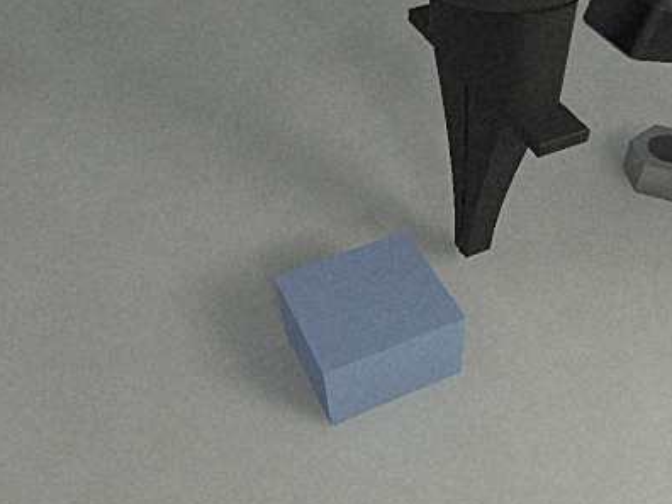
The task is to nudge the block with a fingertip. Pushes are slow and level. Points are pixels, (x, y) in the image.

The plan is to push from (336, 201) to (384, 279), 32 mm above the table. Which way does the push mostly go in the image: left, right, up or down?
down

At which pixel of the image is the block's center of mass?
(369, 325)

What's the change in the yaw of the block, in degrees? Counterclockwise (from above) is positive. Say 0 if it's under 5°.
-10
